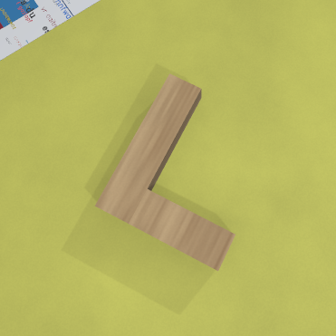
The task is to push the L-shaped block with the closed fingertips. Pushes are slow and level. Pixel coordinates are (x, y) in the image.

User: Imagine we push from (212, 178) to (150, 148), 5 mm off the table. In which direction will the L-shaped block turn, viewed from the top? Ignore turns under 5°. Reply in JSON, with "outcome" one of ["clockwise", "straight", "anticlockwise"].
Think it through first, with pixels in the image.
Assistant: In the image, it goes mostly left.
The center of mass is at (163, 178).
The push's line passes above the center of mass.
Pushing left, above the center of mass, turns it counterclockwise.
Answer: {"outcome": "anticlockwise"}
